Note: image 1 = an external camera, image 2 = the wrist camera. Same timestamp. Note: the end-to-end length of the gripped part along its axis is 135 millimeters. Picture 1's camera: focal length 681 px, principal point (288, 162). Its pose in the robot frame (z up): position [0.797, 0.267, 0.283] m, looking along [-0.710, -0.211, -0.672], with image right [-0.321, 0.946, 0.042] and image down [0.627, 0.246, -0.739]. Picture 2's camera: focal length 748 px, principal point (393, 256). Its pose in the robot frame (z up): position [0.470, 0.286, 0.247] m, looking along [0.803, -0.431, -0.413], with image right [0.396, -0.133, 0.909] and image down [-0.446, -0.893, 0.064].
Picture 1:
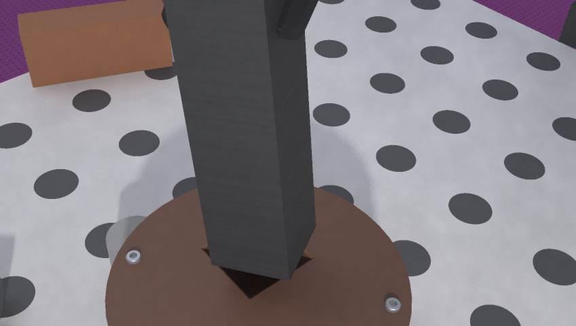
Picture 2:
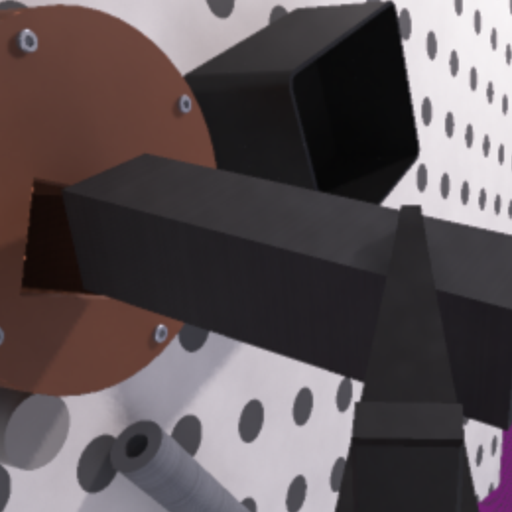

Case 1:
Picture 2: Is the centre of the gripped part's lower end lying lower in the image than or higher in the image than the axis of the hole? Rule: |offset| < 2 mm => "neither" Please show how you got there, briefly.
Tip at (115, 219), hole at (73, 242)
Gap along the axis ≈ 13.7 mm
Pushed straight in, it lands at (82, 217)
Its miss has a component of 24.8 px toward the top of the picture
Scale that way ≈ 3.19 px/mm
Offset = 24.8 / 3.19 = 7.8 mm
Answer: Higher
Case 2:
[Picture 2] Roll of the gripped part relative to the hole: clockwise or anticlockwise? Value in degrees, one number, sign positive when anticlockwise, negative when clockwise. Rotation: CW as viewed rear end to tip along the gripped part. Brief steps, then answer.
Across its tip, its midline runs from (105, 170) to (124, 265)
Matched to the hole, that would run from (127, 168) to (103, 271)
So it's rolled about 30° anticlockwise
Answer: 30
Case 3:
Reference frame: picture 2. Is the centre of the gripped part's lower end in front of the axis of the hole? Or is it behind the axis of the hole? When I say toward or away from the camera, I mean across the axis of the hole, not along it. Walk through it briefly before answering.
Picture 2: tip at (115, 219), hole at (73, 242)
Picture 1: tip at (265, 245), hole at (257, 252)
Let g be the gap along the axis, d the offset away from picture 2's camera, and s the offset downward in picture 2
s ≈ -7.8 mm
In picture 2 it looks 11.1 mm out along the axis: 0.68 g + 0.74 d + 0.02 s = 11.1
In picture 1 it looks 3.0 mm out along the axis: 0.65 g - 0.51 d + 0.56 s = 3.0
Solving: g = 13.5 mm, d = 2.8 mm
Answer: Behind
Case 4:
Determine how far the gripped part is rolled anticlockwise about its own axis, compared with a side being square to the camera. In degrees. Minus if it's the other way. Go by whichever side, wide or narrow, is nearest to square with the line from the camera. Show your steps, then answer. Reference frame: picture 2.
Across its tip, its midline runs from (105, 170) to (124, 265)
Square to the camera, that would run from (130, 169) to (100, 270)
So it's rolled about 35° anticlockwise
Answer: 35
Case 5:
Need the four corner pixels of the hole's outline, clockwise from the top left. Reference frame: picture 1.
(202, 247), (263, 213), (311, 257), (250, 296)
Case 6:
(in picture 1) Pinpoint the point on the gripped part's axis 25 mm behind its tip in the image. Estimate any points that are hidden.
(259, 196)
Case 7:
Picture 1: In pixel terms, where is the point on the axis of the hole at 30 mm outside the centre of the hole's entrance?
(257, 202)
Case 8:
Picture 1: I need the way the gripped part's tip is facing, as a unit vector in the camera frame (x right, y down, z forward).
[0.07, 0.81, 0.58]
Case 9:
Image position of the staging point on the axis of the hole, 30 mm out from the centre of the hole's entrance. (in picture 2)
(148, 247)
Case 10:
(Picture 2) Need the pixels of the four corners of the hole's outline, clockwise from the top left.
(35, 181), (118, 197), (107, 296), (22, 292)
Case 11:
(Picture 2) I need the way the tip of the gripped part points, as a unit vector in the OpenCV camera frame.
[-0.89, -0.22, 0.41]
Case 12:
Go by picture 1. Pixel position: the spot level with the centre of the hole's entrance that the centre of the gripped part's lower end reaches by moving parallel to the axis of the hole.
(264, 266)
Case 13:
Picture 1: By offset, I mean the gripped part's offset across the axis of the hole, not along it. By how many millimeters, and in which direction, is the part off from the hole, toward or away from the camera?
7.6 mm toward the camera
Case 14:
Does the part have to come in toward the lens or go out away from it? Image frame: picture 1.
out
